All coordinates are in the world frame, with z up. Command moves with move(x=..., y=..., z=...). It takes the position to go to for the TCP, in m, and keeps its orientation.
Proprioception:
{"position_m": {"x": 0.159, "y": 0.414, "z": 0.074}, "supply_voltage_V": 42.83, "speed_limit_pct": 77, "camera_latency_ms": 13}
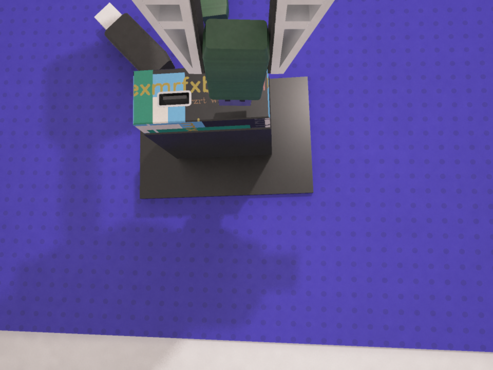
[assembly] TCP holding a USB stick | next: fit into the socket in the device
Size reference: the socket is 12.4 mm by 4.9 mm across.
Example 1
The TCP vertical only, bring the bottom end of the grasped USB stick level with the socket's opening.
move(x=0.159, y=0.414, z=0.066)
